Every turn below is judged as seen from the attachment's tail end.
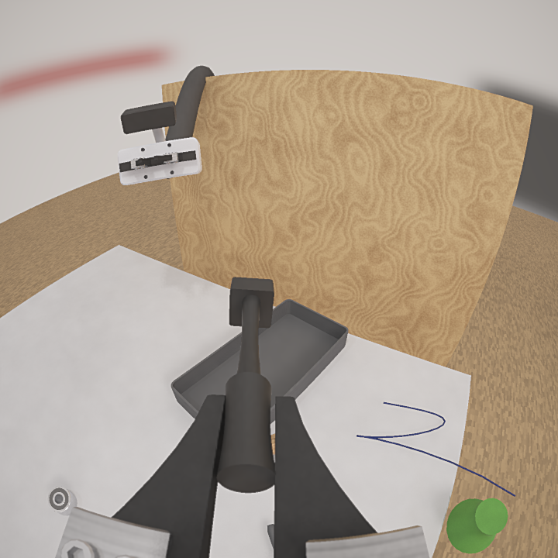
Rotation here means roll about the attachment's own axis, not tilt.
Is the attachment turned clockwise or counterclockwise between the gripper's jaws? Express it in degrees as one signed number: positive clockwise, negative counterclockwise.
6
